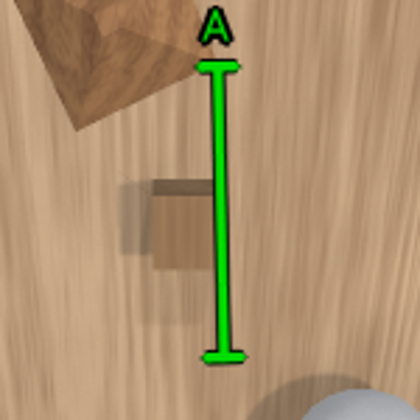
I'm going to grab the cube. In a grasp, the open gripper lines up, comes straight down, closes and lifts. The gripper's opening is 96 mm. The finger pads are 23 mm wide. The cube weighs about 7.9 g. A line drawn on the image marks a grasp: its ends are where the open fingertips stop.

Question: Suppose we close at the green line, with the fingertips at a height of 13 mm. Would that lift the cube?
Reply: Yes.
